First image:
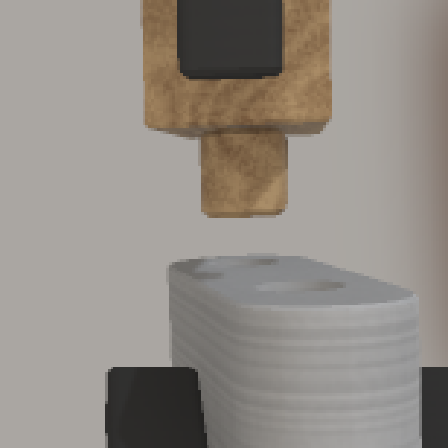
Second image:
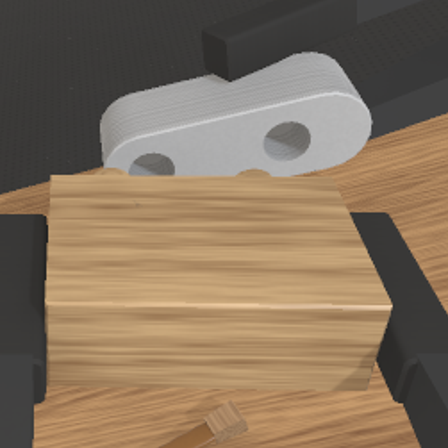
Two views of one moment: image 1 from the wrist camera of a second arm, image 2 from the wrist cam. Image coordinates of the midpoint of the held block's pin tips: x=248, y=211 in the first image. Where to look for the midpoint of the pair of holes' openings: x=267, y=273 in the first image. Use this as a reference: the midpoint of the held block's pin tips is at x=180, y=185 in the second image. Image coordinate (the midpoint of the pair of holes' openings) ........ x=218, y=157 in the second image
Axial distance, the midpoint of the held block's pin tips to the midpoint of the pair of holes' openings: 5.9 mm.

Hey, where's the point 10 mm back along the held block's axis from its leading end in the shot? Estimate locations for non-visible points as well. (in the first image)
x=246, y=119
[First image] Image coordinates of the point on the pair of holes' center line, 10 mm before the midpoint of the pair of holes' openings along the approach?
x=264, y=176
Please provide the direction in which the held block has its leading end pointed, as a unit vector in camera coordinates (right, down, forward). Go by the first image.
[0.03, 0.99, 0.09]
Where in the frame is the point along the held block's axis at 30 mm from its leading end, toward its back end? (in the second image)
x=203, y=303
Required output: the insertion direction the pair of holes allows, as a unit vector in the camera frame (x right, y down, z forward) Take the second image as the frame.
[0.00, -0.55, 0.83]
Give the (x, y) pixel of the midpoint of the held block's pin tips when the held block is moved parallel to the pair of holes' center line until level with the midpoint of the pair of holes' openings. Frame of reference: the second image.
x=176, y=166
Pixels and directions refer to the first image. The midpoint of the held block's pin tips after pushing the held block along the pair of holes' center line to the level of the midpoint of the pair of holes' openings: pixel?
x=250, y=266
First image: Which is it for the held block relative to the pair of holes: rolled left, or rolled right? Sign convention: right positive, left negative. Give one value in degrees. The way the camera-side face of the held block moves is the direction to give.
-15
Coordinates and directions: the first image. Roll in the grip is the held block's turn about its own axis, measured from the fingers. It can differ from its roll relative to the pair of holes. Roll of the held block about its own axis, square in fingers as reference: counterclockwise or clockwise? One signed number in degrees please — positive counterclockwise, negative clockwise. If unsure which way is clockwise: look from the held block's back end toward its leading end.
0
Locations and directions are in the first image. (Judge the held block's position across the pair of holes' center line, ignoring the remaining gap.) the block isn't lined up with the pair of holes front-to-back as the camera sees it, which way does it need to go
forward, toward the camera
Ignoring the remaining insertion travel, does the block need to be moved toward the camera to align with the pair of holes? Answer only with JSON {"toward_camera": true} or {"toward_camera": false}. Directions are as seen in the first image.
{"toward_camera": true}
